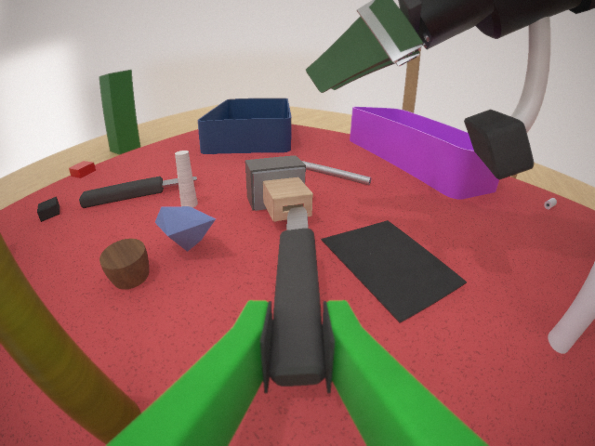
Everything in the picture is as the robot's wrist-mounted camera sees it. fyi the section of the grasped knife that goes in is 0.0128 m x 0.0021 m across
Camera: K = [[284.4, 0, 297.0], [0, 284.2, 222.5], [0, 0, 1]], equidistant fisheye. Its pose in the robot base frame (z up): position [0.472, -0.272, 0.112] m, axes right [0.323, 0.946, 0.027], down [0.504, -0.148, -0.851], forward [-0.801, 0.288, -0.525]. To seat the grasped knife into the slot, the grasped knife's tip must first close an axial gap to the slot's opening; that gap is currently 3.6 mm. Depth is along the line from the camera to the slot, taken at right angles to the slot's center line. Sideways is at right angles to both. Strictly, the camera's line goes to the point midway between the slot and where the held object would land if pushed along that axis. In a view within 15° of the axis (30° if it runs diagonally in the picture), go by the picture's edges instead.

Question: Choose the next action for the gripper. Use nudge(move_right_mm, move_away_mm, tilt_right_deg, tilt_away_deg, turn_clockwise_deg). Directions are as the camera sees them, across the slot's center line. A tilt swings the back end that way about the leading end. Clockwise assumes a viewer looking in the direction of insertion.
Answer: nudge(-2.3, 0.5, 16, 10, 10)
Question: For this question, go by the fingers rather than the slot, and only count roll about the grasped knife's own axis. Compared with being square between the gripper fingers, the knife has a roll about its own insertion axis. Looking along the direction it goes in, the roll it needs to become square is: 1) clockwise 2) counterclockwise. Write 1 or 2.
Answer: 1
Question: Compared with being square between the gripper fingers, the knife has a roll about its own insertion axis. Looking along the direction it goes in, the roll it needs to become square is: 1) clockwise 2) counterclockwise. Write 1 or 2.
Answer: 1
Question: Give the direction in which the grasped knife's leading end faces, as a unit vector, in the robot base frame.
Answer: [-0.95, 0.32, -0.01]
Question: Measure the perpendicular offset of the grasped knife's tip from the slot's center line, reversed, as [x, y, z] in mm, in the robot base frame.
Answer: [0.0, -1.7, -1.6]
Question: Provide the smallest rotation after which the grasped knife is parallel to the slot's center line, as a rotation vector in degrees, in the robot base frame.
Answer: [0, 0, 19]
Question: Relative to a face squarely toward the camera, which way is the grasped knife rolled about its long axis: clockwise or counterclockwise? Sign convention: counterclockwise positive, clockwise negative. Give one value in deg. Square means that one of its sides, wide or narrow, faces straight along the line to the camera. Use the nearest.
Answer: 8
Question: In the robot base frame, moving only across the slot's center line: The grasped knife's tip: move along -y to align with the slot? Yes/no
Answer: yes
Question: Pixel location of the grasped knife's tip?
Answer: (297, 208)
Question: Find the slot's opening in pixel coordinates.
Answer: (293, 208)
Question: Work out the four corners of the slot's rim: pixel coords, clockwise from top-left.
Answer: (283, 207), (303, 204), (303, 208), (283, 211)
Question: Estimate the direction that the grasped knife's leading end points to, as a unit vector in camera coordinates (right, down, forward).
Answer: [0.00, -0.52, 0.86]
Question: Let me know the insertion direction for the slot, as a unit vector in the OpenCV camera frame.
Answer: [-0.32, -0.50, 0.80]
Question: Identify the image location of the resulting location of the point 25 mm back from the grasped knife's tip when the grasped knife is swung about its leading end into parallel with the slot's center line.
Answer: (310, 226)
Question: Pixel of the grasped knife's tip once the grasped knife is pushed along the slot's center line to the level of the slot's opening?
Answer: (295, 205)
